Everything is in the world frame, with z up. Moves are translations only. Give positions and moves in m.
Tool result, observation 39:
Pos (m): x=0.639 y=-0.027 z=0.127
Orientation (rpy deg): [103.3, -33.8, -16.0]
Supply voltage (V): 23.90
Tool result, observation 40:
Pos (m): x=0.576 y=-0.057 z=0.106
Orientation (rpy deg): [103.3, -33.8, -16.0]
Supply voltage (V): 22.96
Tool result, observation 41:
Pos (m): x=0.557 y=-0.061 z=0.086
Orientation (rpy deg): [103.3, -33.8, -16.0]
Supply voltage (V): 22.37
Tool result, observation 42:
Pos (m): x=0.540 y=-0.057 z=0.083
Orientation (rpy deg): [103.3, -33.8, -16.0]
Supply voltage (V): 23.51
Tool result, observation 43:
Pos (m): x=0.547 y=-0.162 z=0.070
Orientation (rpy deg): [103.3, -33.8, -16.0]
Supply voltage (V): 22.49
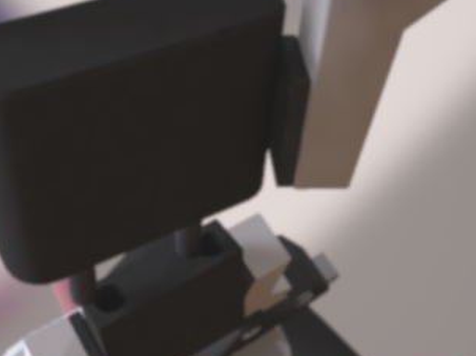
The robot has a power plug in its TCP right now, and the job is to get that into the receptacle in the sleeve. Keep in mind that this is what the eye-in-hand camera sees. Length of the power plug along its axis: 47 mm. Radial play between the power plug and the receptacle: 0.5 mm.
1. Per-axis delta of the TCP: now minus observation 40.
x=-0.029 y=-0.105 z=-0.036

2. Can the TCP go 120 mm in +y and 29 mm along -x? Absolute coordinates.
x=0.518 y=-0.042 z=0.070
